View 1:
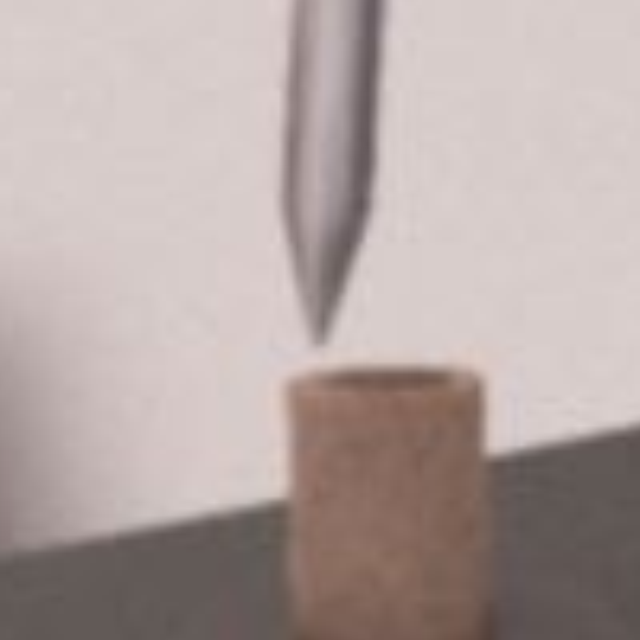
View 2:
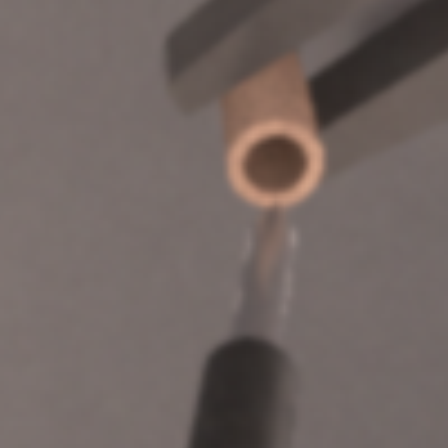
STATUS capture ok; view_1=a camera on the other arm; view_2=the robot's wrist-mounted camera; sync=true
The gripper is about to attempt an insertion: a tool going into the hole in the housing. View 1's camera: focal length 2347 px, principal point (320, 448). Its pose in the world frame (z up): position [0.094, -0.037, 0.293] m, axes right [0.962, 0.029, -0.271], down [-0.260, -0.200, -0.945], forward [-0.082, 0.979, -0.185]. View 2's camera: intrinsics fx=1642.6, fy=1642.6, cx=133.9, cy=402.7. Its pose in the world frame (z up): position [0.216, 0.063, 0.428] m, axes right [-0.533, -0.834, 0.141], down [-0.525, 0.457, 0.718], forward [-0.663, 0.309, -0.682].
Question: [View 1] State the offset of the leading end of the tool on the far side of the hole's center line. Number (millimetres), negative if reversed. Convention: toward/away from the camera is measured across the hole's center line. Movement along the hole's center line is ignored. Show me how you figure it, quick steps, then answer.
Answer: View 1: leading end at (317, 349), hole at (385, 380)
View 2: leading end at (277, 203), hole at (275, 164)
Let g be the gap along the axis, d the offset away from view 1's camera, and s the offset to the right in view 1
s ≈ -3.9 mm
In view 1 it looks 1.9 mm out along the axis: 0.99 g + 0.17 d = 1.9
In view 2 it looks -0.6 mm across the axis (right is positive): -0.92 d - 0.39 s = -0.6
Solving: g = 1.5 mm, d = 2.3 mm
Answer: 2.3
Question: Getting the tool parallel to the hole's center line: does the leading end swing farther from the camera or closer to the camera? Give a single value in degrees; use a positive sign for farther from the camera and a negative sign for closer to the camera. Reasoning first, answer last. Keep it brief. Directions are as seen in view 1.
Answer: If it were straight, the tool would be seen about 81° from end-on
It's seen about 88° from end-on
Its tail end leans 88 - 81 = 7° farther from the camera, so its leading end points closer to the camera
Answer: 7
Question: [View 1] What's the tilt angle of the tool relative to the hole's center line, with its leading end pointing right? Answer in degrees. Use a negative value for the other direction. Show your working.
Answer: Leading end at (317, 349)
10 mm back along its center line: (327, 179)
If it were straight, that would be at (311, 179)
The difference has a component of 16.3 px right
At about 17.12 px/mm, that's 16.3 / 17.12 = 1.0 mm
Its tail end leans asin(1.0 / 10) = 6° that way, so its leading end points left
Answer: -6
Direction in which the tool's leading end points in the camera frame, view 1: [-0.06, 0.99, 0.08]
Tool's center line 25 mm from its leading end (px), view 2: (261, 305)
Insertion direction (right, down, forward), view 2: [-0.01, -0.57, 0.82]
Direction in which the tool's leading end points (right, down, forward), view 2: [0.14, -0.56, 0.82]
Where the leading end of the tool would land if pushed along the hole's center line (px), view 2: (276, 197)
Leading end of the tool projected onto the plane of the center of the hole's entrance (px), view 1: (318, 375)
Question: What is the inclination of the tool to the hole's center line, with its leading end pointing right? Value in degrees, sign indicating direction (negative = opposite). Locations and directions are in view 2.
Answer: 9
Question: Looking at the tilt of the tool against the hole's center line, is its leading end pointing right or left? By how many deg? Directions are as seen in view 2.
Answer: 9° right
